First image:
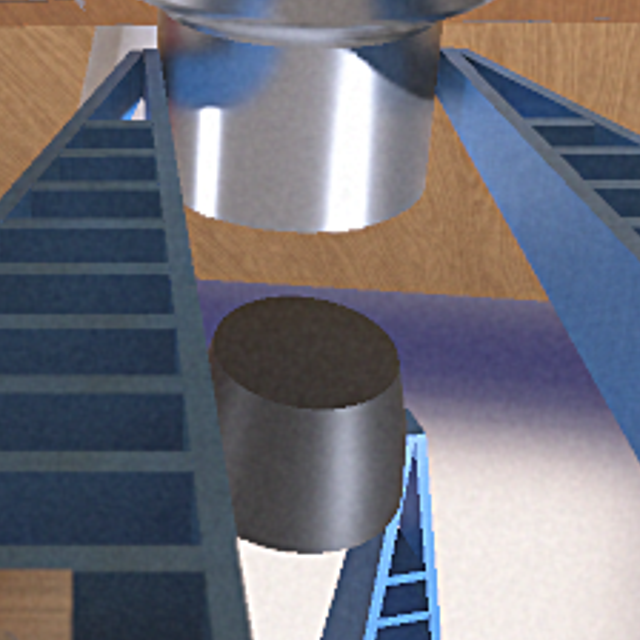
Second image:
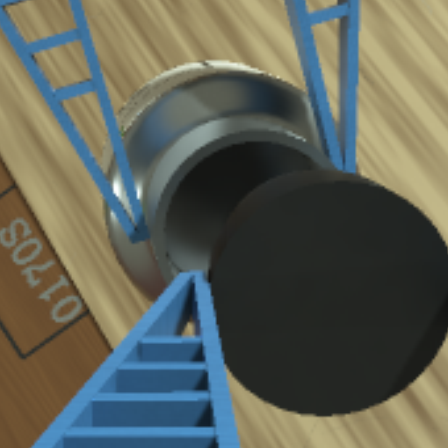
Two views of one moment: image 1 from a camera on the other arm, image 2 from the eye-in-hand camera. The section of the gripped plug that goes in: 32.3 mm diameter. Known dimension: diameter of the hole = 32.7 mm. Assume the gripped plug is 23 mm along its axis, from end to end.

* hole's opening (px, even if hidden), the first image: [288, 169]
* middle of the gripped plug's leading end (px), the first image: [305, 349]
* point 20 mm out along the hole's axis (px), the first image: [280, 295]
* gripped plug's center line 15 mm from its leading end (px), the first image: [295, 429]
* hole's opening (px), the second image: [255, 233]
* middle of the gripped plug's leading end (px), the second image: [304, 255]
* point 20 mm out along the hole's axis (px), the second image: [272, 256]
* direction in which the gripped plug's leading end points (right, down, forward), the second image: [-0.04, -0.37, 0.93]
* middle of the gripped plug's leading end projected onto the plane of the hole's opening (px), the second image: [275, 222]
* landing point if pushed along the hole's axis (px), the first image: [318, 171]

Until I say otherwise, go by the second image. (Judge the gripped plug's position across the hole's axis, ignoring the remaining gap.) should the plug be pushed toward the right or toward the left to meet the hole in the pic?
toward the left

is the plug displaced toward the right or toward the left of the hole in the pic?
toward the right

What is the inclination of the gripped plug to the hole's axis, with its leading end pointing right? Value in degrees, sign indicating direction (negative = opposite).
+1

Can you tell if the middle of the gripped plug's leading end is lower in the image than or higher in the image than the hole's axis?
higher

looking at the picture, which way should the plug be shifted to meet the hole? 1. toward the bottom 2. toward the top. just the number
1

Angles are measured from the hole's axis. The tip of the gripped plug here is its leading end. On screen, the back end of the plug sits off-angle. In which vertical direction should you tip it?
Up

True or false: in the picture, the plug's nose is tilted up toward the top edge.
True
